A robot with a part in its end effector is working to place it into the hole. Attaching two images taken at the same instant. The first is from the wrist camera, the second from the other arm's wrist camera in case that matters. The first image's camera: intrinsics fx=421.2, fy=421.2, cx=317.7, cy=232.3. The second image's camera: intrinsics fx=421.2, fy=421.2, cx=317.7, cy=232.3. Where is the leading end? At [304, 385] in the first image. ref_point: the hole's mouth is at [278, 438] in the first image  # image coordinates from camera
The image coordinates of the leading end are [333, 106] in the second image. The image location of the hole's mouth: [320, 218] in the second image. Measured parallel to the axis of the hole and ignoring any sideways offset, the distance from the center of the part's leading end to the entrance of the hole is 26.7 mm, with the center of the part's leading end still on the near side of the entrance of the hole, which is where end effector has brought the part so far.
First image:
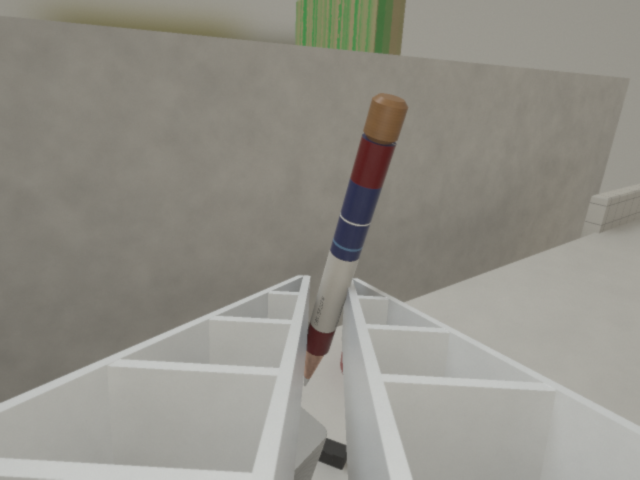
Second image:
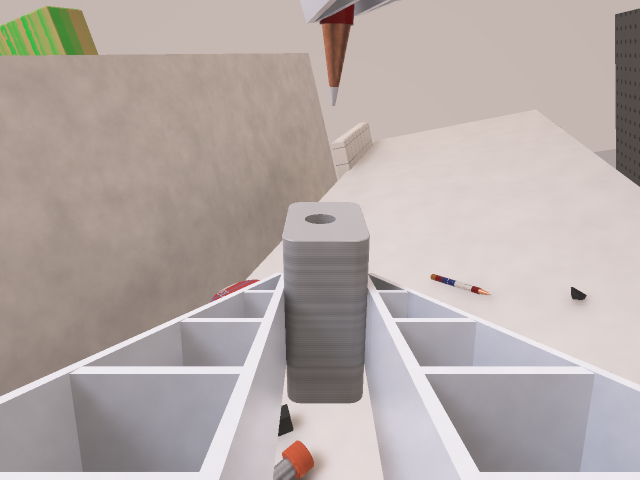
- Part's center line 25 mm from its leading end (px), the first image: [323, 324]
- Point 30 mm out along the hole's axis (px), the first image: [295, 375]
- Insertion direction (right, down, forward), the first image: [-0.21, 0.86, 0.47]
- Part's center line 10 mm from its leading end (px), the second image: [335, 59]
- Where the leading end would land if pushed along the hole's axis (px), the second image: [332, 216]
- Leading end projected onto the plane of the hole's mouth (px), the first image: [288, 441]
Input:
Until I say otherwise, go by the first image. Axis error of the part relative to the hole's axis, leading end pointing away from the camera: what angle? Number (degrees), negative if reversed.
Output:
3
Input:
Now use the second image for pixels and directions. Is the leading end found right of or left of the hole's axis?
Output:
Right
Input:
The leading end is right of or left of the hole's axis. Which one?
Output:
Right
